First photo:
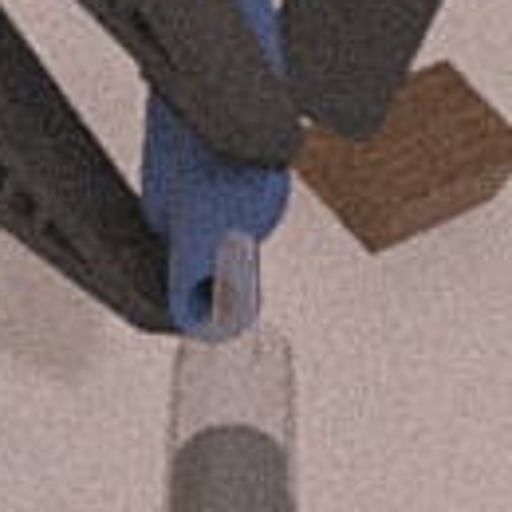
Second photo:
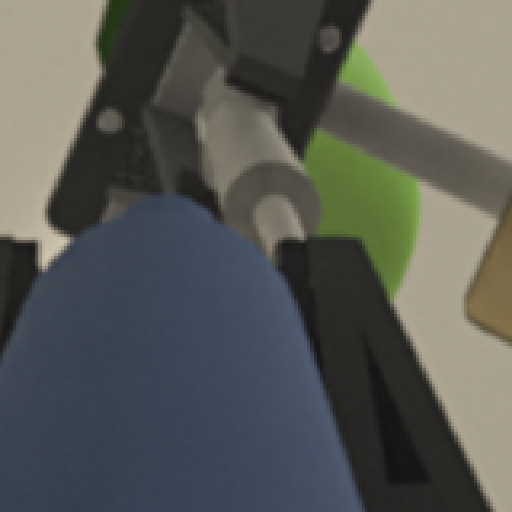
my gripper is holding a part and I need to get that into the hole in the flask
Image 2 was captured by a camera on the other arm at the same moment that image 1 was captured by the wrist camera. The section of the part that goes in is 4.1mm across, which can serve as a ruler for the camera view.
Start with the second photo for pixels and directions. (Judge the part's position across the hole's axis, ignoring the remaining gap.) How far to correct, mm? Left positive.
10.9 mm
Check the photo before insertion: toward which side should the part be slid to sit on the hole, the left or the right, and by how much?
The left, 10.9 mm
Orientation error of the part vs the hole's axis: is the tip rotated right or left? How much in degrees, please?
0°
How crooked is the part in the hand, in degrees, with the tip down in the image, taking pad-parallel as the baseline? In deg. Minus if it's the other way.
-1
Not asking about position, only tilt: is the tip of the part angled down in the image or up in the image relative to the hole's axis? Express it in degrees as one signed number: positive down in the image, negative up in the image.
-1
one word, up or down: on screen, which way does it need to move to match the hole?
up
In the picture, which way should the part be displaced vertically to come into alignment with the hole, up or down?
Up
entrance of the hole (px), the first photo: (214, 301)
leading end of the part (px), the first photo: (236, 247)
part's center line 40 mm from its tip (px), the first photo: (232, 460)
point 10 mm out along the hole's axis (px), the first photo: (214, 345)
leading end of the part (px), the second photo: (290, 254)
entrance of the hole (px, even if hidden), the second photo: (164, 252)
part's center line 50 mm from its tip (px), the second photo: (258, 177)
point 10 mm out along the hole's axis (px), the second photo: (166, 229)
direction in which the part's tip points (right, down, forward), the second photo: [-0.01, 0.08, -1.00]
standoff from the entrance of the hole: 11.9 mm
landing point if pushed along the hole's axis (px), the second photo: (300, 283)
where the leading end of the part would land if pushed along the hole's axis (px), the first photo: (235, 197)
